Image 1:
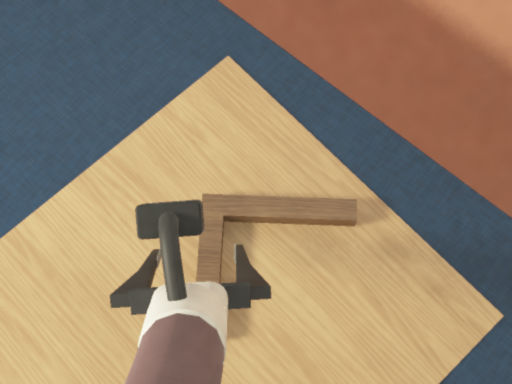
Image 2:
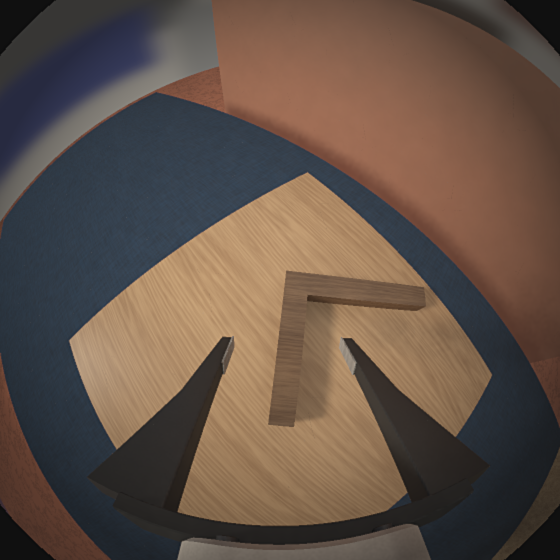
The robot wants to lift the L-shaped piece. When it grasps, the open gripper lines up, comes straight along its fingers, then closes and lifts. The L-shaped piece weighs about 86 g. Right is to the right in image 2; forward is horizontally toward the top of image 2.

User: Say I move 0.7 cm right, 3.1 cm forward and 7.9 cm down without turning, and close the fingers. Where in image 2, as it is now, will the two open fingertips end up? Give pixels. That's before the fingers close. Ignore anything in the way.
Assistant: [256, 321] and [323, 321]

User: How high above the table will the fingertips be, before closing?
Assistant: 0.5 cm

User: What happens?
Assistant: It's held firmly, and lifts cleanly.

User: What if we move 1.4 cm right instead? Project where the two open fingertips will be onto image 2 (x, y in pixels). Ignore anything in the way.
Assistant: [254, 342] and [358, 341]

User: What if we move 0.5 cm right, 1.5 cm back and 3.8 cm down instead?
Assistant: [248, 365] and [333, 365]

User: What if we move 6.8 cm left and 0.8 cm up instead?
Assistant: [139, 332] and [233, 341]

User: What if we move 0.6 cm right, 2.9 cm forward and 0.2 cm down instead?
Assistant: [246, 299] and [344, 301]
